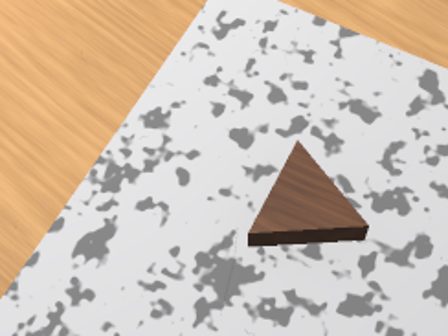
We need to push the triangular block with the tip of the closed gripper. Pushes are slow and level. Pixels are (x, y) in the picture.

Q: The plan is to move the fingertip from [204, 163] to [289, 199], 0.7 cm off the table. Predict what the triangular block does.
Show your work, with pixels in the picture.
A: In the picture, it goes mostly right.
The center of mass is at [303, 206].
The push's line passes through the center of mass.
Pushing right, through the center of mass, slides it with almost no turn.
Answer: It slides along with almost no turn.
